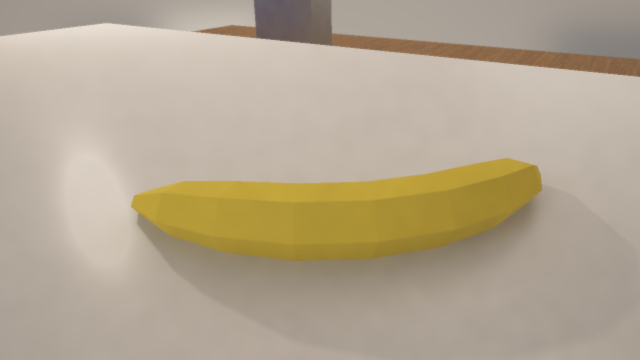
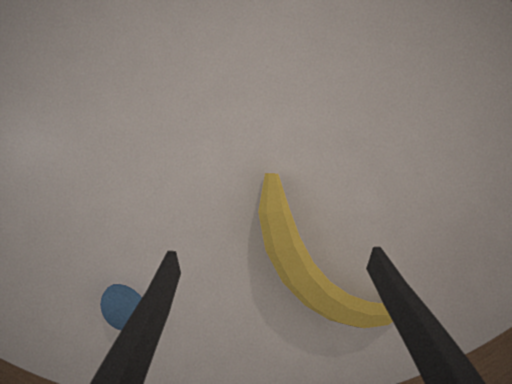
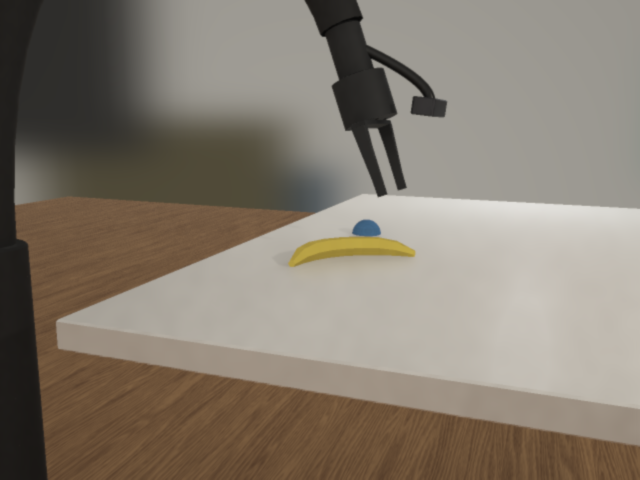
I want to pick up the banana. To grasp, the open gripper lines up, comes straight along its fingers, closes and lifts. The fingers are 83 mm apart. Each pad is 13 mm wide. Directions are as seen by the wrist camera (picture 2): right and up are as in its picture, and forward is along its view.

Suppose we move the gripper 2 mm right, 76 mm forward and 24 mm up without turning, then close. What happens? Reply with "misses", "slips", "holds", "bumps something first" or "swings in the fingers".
holds

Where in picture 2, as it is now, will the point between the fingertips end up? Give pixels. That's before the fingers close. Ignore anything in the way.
(271, 199)

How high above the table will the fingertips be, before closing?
7 mm

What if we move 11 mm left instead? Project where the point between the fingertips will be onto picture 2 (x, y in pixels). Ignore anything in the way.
(251, 263)

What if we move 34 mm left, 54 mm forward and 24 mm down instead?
(217, 275)
